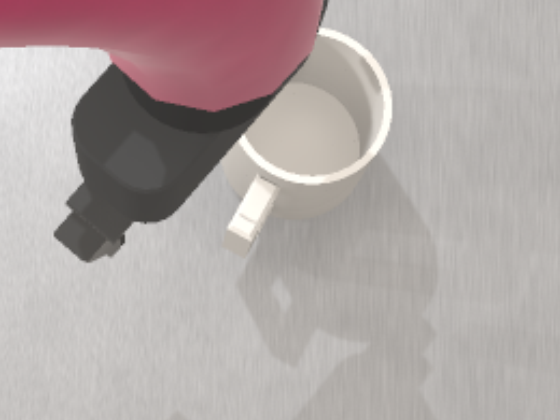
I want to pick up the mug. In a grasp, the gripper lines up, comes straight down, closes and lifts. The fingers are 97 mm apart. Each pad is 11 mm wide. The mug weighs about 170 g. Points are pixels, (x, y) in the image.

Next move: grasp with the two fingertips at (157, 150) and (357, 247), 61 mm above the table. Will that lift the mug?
Yes.
